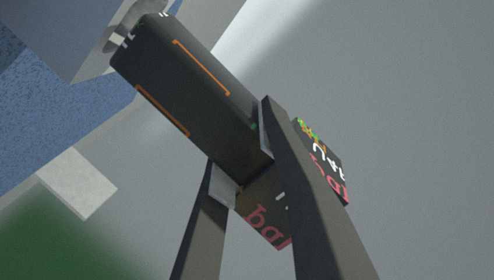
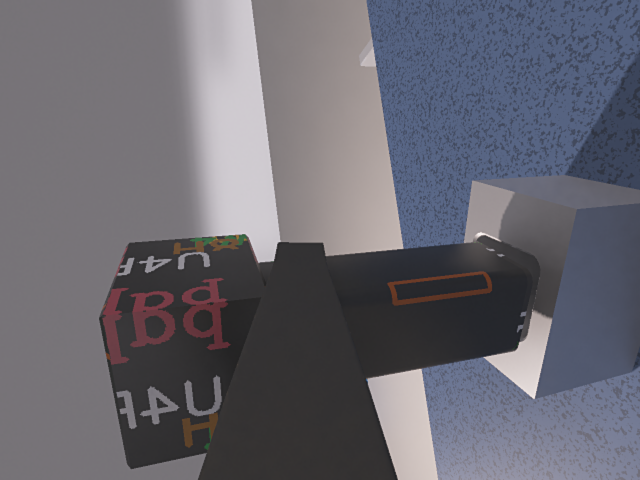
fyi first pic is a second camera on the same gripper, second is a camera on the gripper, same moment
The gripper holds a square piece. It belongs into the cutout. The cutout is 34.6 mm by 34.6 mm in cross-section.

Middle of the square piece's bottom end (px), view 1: (139, 36)
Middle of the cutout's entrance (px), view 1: (136, 25)
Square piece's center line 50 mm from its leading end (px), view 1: (210, 104)
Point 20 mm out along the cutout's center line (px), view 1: (164, 53)
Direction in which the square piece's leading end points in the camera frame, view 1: [-0.71, -0.69, -0.15]
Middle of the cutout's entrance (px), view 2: (498, 284)
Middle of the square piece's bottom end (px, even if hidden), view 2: (495, 293)
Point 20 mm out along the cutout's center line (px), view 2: (456, 291)
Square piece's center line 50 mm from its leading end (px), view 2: (376, 310)
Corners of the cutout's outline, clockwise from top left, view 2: (475, 231), (540, 260), (523, 344), (465, 303)
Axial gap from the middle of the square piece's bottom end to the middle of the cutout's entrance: 7.0 mm
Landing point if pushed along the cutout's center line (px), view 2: (510, 291)
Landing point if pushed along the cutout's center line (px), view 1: (129, 26)
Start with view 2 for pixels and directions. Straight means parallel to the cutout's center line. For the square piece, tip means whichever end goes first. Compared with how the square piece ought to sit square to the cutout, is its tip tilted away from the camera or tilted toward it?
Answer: Toward it
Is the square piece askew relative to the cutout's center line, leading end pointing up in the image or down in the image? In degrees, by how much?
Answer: Down, 1°
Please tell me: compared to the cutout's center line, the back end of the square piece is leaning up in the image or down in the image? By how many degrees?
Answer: Up, 1°
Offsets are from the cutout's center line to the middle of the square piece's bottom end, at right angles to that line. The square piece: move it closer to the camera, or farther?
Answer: Farther
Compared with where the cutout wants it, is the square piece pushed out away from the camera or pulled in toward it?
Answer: Pulled in
